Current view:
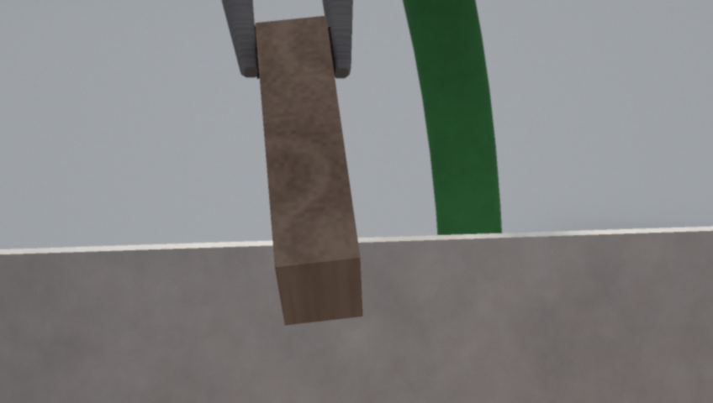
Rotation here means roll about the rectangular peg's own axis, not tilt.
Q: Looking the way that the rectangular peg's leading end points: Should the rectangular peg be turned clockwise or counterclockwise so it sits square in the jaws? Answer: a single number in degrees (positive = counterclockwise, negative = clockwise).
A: 9
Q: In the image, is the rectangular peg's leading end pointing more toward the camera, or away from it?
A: Toward
